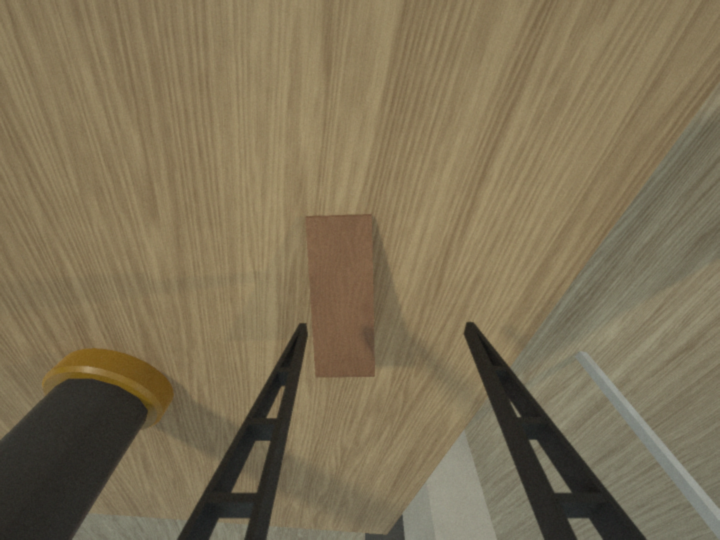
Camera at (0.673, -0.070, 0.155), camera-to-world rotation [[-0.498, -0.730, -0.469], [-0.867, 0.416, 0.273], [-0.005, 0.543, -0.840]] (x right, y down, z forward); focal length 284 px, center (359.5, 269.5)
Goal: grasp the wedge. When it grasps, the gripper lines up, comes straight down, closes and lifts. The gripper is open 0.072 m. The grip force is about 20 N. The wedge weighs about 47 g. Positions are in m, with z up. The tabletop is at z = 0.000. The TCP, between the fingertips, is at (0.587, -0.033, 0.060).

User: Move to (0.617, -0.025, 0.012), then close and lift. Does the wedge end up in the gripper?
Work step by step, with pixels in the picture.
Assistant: Open fingertips: (276, 238) and (405, 237)
Their height above the table: 0.012 m
Way in: clear.
Between the pads: nothing. They close 0.004 m short of it.
Answer: No

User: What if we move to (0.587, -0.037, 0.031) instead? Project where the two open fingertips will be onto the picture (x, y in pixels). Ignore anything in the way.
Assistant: (322, 287) and (456, 286)

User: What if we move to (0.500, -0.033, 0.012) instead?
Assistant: (386, 357) and (483, 356)

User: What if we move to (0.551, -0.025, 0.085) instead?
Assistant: (329, 425) and (488, 425)

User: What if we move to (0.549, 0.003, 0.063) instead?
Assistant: (293, 399) and (424, 398)
